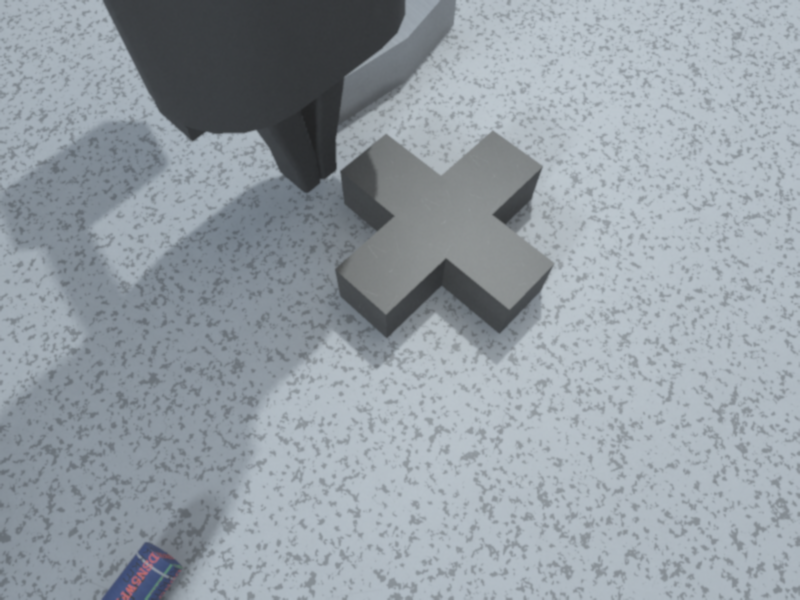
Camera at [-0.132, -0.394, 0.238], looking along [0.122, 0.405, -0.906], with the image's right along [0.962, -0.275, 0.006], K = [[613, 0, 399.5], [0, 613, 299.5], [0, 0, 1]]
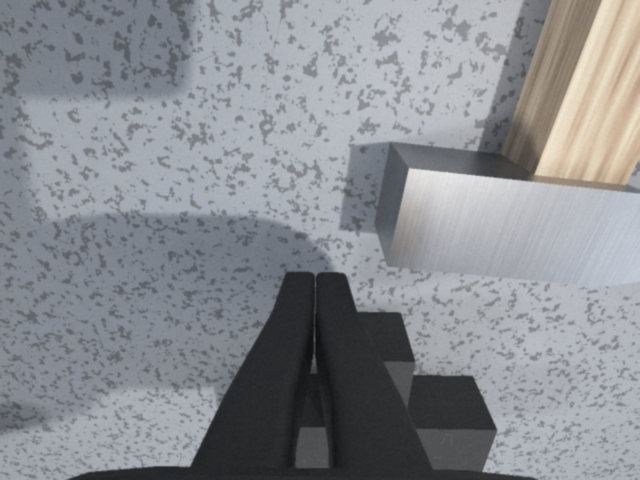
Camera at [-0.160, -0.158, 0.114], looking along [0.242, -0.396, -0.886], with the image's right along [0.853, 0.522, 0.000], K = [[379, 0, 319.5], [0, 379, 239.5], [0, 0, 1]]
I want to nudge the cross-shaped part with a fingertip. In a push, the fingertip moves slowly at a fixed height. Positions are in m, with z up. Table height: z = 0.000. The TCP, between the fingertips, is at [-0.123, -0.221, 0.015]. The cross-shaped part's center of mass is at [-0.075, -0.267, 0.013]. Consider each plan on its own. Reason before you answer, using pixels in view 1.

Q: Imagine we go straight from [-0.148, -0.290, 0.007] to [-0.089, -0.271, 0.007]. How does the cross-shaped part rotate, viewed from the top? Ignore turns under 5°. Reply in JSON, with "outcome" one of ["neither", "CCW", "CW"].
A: Center of mass: [441, 231]
Path: [287, 328] to [414, 253]
The line of the push goes through the center of mass.
That leaves almost no lever to turn it.
Answer: {"outcome": "neither"}

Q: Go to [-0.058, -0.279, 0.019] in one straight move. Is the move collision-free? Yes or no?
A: Path of the gripper's tip: [308, 169] to [491, 239]
Height above the table: 0.015 m to 0.019 m
After 0.009 m, a finger hits the cross-shaped part at [353, 161].
Answer: No
